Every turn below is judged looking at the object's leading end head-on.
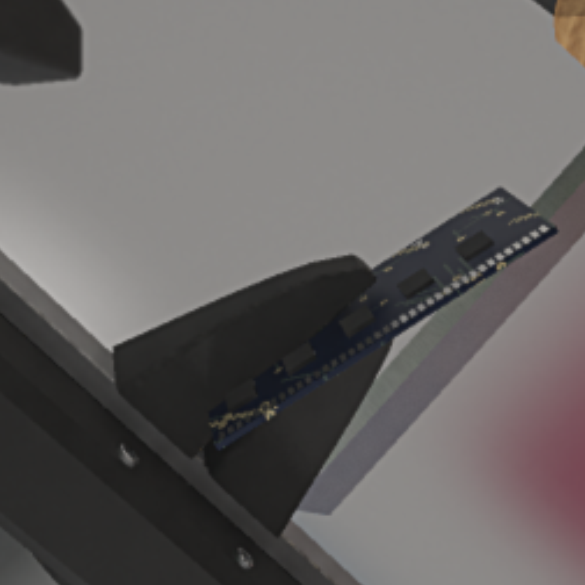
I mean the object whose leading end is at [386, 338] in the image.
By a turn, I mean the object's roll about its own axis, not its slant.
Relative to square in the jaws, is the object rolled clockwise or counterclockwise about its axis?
Clockwise
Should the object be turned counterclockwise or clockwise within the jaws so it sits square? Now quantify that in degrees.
10° counterclockwise
